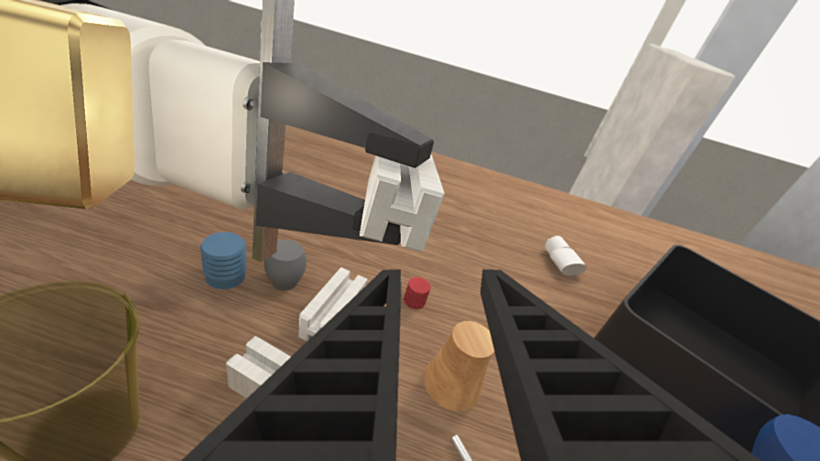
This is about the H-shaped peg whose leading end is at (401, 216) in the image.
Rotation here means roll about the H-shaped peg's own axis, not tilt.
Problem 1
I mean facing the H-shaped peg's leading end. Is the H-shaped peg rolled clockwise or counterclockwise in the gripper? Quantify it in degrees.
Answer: clockwise, 5°

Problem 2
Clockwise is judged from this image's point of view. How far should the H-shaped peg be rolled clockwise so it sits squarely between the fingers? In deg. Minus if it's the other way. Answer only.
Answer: -5

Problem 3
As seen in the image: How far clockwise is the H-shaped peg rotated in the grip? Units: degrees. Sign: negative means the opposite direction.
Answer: 5

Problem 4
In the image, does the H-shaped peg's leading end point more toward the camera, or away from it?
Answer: toward

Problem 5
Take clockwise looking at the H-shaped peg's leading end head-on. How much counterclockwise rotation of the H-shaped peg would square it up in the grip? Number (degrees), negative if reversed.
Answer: 5
